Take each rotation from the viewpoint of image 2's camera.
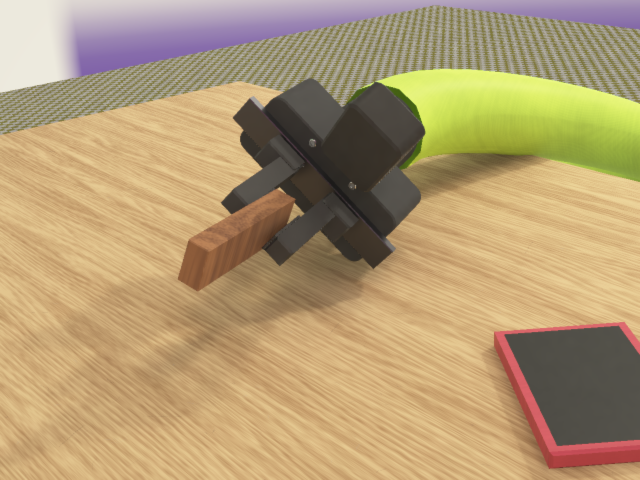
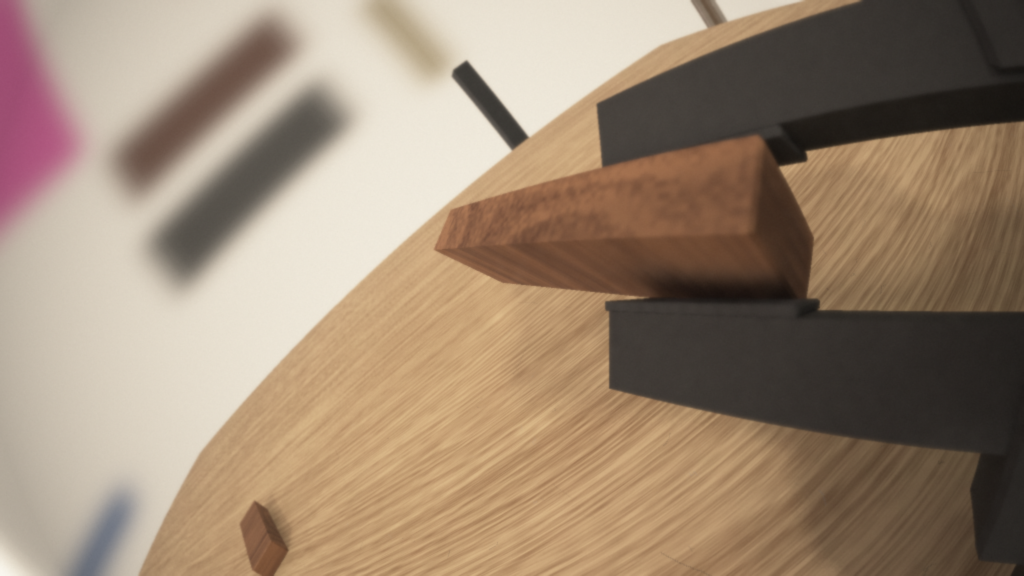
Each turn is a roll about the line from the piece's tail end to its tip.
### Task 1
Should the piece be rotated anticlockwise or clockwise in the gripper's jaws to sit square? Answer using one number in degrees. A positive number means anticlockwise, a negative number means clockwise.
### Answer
23.4

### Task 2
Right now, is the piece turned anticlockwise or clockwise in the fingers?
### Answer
clockwise
